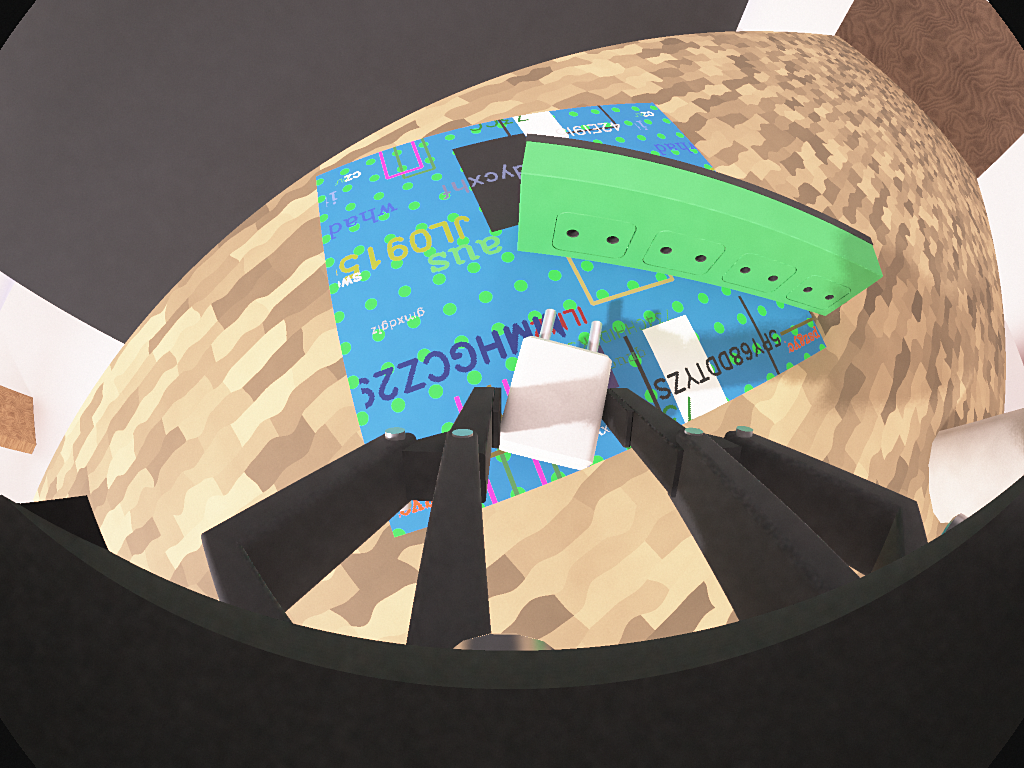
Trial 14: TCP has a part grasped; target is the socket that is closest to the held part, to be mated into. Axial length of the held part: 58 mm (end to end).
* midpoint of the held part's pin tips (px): [574, 316]
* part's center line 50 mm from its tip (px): [547, 437]
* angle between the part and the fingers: 60°
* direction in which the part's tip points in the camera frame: [0.25, -0.92, 0.31]
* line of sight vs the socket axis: 51°
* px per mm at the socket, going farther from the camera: 1.3
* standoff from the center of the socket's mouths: 45.2 mm
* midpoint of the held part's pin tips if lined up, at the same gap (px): [589, 322]
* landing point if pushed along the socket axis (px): [579, 229]
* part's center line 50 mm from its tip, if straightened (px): [564, 442]
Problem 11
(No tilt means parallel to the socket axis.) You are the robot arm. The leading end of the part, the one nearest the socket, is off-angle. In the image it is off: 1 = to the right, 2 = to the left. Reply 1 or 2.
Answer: 1
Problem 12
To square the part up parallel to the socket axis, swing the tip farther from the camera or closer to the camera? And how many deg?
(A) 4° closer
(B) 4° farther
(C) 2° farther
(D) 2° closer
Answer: A
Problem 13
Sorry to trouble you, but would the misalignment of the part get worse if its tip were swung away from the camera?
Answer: Yes
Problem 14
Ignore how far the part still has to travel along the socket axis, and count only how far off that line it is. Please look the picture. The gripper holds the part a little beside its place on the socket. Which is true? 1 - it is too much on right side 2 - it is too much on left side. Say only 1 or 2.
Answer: 2
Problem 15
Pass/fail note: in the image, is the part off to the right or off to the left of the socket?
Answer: Off to the left
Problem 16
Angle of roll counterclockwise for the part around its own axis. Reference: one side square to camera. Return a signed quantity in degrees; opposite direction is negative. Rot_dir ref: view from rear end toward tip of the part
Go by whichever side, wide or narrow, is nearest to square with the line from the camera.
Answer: -4
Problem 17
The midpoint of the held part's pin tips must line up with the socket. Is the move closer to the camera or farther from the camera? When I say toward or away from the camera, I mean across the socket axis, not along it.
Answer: farther
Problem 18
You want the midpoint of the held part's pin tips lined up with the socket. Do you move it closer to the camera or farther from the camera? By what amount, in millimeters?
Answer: farther, 4.8 mm
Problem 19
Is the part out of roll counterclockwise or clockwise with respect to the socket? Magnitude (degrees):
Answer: 0°
